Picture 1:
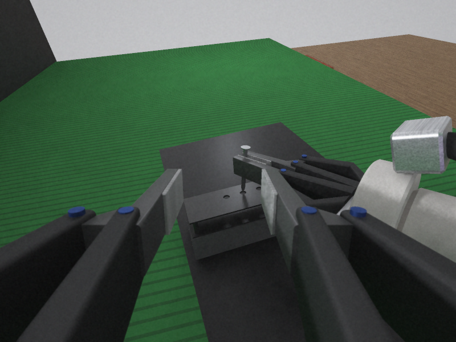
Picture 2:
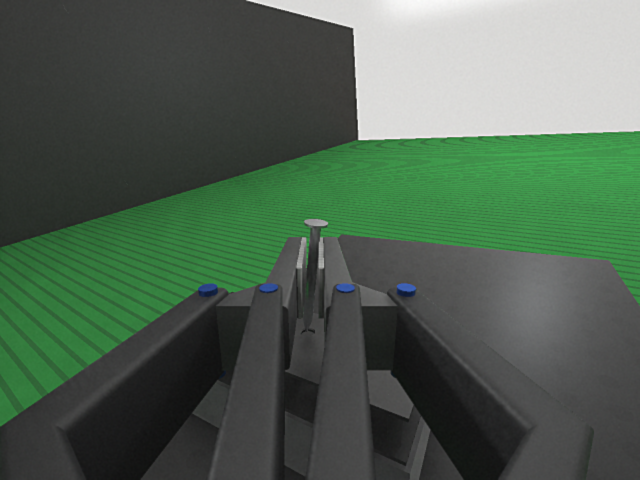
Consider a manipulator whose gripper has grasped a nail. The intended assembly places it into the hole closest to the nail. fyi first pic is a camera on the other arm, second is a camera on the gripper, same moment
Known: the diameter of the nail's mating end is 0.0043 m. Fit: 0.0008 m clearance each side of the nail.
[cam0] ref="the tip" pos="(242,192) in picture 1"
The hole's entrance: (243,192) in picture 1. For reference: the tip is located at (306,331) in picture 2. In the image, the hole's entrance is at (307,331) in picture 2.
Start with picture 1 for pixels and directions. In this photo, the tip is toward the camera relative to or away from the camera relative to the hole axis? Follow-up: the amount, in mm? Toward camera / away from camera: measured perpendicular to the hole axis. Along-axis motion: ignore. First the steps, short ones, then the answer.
Picture 1: tip at (242,192), hole at (243,192)
Picture 2: tip at (306,331), hole at (307,331)
Let g be the gap along the axis, d the offset away from picture 1's camera, and s the offset to the right in picture 1
s ≈ -0.2 mm
In picture 1 it looks -0.1 mm out along the axis: 0.82 g + 0.57 d = -0.1
In picture 2 it looks -0.5 mm across the axis (right is positive): 0.77 d + 0.64 s = -0.5
Solving: g = 0.2 mm, d = -0.5 mm
Final answer: toward, 0.5 mm
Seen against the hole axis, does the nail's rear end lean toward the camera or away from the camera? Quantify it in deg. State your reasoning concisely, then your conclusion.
If it were straight, the nail would be seen about 55° from end-on
It's seen about 58° from end-on
Its rear end leans 58 - 55 = 3° away from the camera, so its tip points toward the camera
Final answer: away, 3°
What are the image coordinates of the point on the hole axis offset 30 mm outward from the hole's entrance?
(240,168)
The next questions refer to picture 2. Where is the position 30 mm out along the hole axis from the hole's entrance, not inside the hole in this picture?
(304,270)
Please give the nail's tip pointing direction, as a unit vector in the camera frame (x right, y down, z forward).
[-0.09, 0.94, 0.34]
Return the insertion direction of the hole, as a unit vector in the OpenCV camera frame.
[0.03, 0.96, 0.29]
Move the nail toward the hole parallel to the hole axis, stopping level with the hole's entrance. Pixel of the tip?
(306,332)
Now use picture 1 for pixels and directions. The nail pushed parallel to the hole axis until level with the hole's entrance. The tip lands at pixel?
(242,192)
